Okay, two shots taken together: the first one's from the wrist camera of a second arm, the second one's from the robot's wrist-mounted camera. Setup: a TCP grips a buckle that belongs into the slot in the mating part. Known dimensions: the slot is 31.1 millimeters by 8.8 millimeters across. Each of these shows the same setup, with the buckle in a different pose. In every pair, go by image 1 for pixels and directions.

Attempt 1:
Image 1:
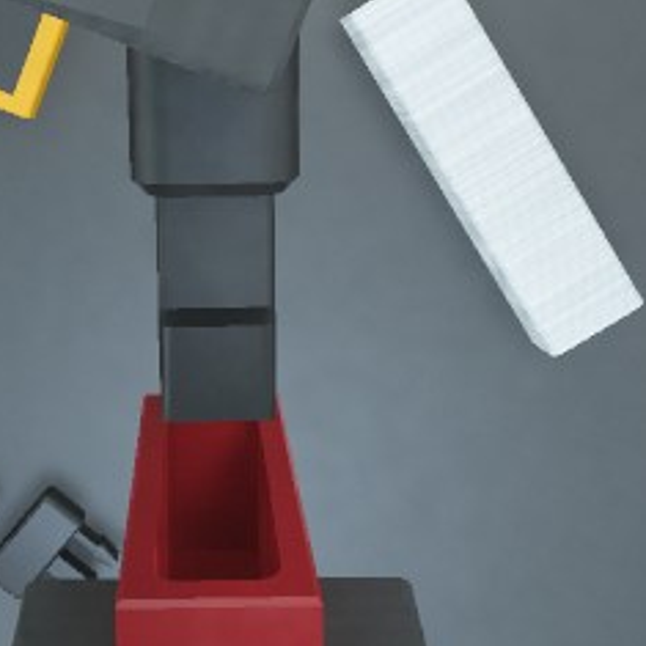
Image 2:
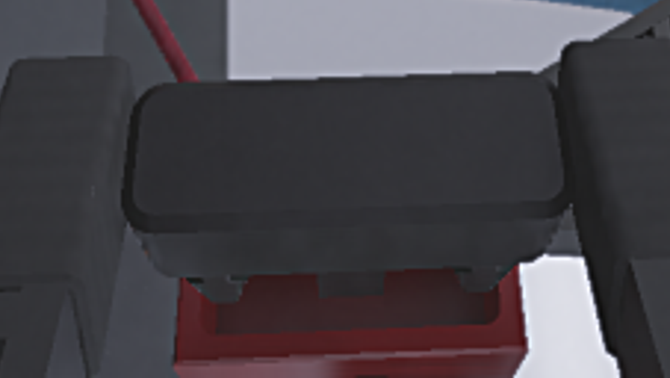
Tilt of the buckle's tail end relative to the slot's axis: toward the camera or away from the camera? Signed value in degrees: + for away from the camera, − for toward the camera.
0

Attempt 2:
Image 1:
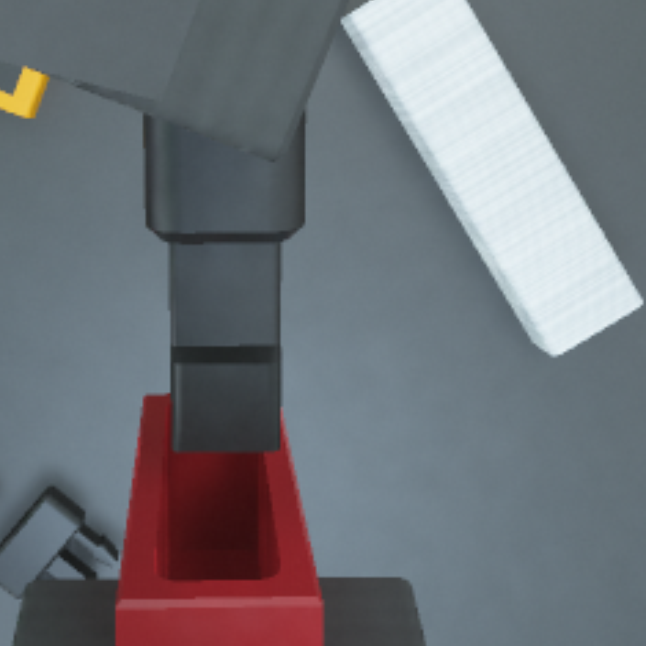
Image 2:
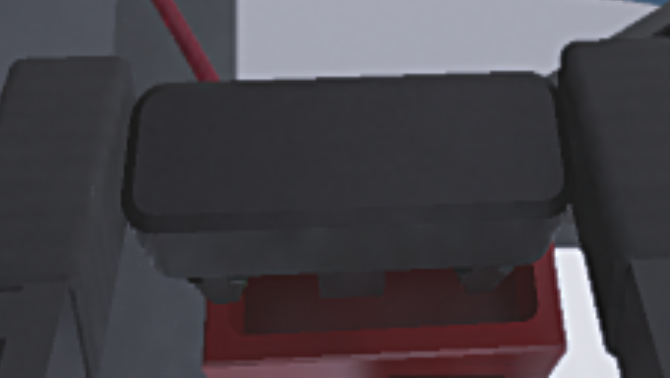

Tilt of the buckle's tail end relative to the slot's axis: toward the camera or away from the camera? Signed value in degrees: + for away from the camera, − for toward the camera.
-1

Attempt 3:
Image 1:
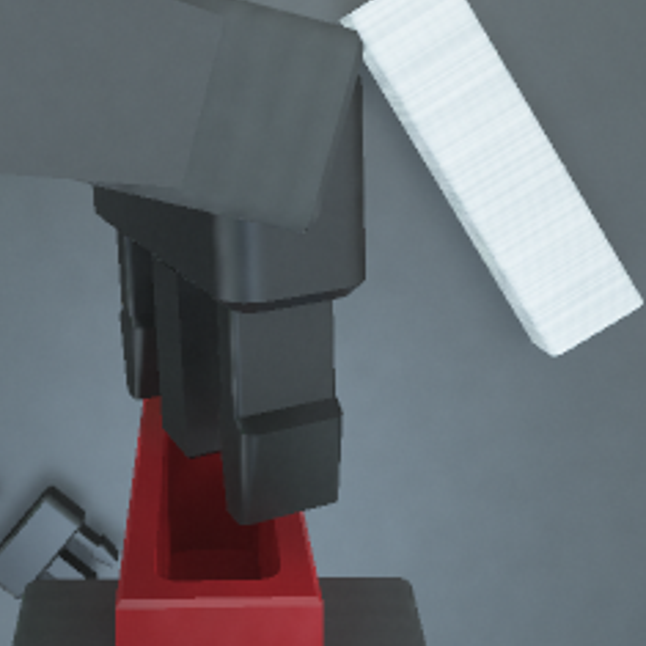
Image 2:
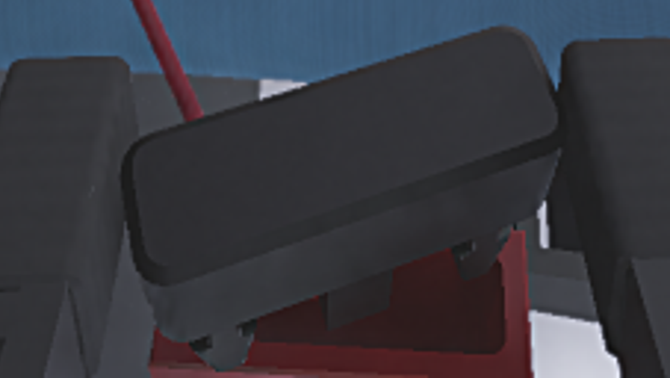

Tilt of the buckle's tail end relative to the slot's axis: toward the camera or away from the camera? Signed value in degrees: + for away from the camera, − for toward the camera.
-1

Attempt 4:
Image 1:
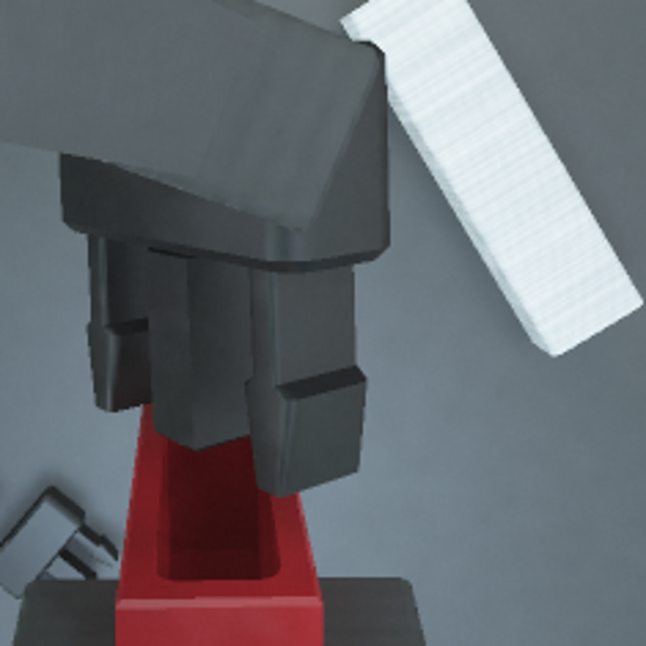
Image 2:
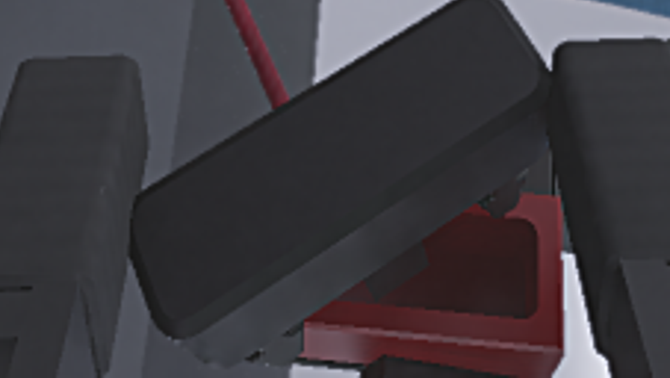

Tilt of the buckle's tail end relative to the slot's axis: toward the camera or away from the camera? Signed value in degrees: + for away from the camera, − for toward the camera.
5
